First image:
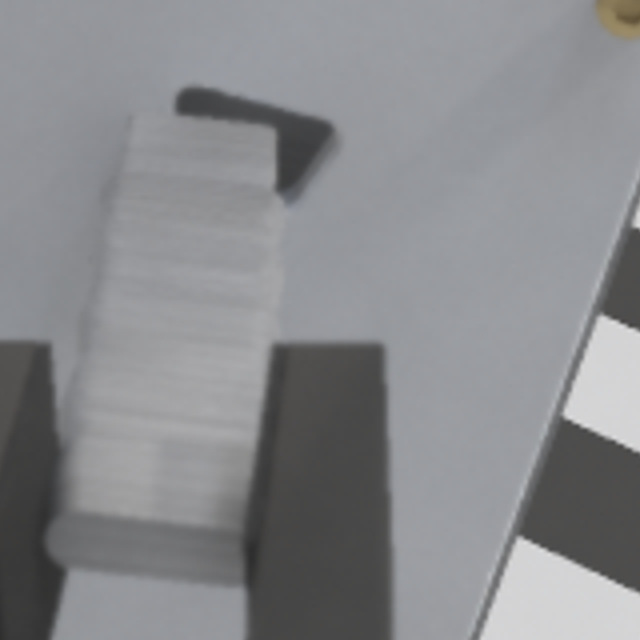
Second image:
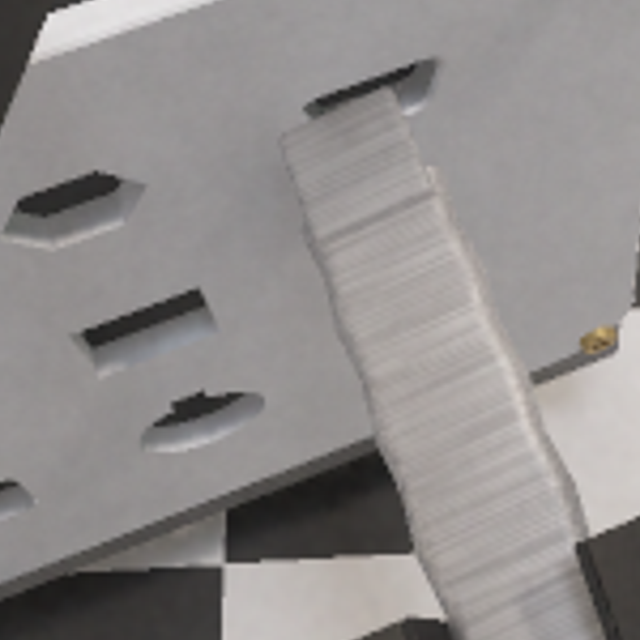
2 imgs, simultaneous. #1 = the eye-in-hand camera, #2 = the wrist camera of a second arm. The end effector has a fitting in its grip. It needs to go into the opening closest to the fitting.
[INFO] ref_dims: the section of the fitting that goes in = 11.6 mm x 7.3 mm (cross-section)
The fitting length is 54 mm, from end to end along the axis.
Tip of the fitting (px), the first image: (198, 158)
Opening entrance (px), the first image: (246, 153)
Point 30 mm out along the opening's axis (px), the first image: (226, 364)
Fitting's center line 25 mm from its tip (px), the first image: (181, 311)
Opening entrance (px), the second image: (375, 102)
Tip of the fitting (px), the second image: (343, 126)
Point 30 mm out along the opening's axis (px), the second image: (495, 400)
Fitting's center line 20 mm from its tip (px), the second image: (416, 315)
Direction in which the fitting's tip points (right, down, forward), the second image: [-0.37, -0.76, 0.53]
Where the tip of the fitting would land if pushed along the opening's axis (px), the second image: (341, 121)
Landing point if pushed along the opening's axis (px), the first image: (199, 155)
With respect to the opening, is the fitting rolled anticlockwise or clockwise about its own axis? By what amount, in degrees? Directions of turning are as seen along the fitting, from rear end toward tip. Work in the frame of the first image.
9 degrees anticlockwise
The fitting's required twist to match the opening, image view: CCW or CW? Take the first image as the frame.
CW
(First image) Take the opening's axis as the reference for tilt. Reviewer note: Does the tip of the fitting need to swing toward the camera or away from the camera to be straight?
The tip needs to swing 3° toward the camera.
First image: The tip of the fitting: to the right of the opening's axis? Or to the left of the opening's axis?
Left
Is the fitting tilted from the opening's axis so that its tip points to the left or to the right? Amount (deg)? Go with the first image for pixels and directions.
0 degrees
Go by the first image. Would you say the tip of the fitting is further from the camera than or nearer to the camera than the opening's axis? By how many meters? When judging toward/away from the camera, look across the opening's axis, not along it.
0.0006 m further
